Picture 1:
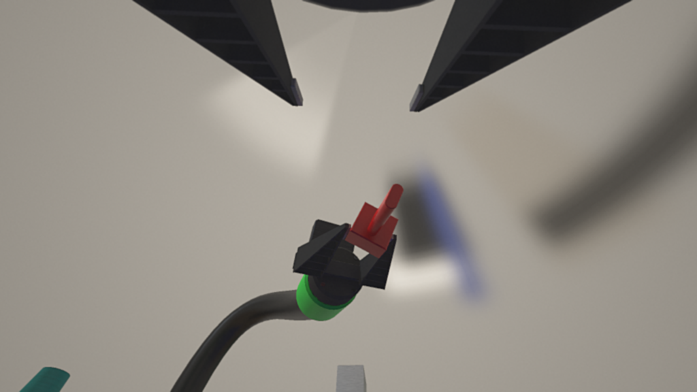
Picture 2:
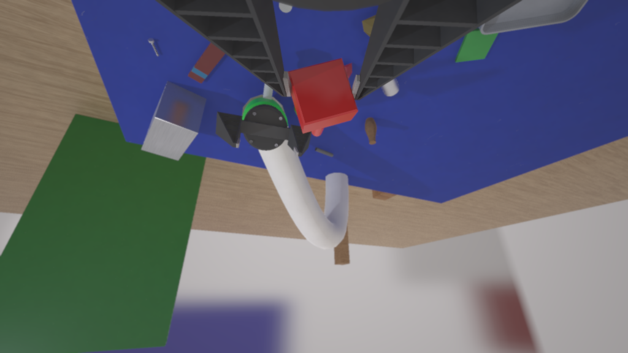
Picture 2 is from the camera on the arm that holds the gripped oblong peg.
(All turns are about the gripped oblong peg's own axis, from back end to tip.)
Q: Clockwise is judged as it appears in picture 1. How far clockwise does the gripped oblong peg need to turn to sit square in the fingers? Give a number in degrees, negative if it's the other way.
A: -20
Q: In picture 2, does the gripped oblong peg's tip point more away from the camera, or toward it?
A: Away
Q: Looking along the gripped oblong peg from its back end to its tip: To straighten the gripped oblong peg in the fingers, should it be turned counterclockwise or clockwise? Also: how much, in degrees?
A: Clockwise, 20°
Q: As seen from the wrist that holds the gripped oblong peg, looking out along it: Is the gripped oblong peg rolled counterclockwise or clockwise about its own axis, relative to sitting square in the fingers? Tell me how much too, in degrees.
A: Counterclockwise, 20°
